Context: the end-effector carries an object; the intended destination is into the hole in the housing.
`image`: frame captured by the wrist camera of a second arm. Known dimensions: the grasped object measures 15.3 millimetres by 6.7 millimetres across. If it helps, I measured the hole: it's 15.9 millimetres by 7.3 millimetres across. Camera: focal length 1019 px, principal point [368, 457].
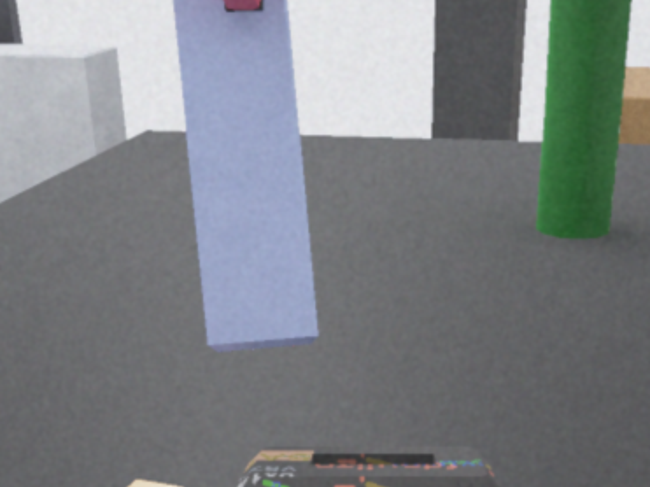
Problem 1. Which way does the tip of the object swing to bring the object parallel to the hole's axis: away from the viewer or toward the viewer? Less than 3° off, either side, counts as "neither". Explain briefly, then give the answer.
Tip at [264, 347]
30 mm back along its center line: [244, 137]
If it were straight, that would be at [260, 133]
The difference has a component of 2.5 px away from the viewer
At about 0.84 px/mm, that's 2.5 / 0.84 = 3.0 mm
Its rear end leans asin(3.0 / 30) = 6° that way, so its tip points toward the viewer
So: away
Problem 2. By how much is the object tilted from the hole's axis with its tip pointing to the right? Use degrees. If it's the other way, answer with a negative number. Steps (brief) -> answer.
Tip at [264, 347]
30 mm back along its center line: [244, 137]
If it were straight, that would be at [260, 133]
The difference has a component of 17.1 px to the left
At about 7.11 px/mm, that's 17.1 / 7.11 = 2.4 mm
Its rear end leans asin(2.4 / 30) = 5° that way, so its tip points to the right
So: 5
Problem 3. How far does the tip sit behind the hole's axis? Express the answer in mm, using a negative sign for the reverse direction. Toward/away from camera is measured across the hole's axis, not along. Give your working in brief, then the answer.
Tip at [264, 347], hole at [373, 459]
Gap along the axis ≈ 12.2 mm
Pushed straight in, it lands at [266, 429]
Its miss has a component of 30.2 px away from the viewer
Scale that way ≈ 1.39 px/mm
Offset = 30.2 / 1.39 = 21.7 mm
So: 21.7
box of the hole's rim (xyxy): [309, 453, 437, 465]
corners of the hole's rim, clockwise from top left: [312, 453], [433, 453], [437, 465], [309, 465]
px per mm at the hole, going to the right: 7.8
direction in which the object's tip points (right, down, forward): [0.09, 0.99, 0.11]
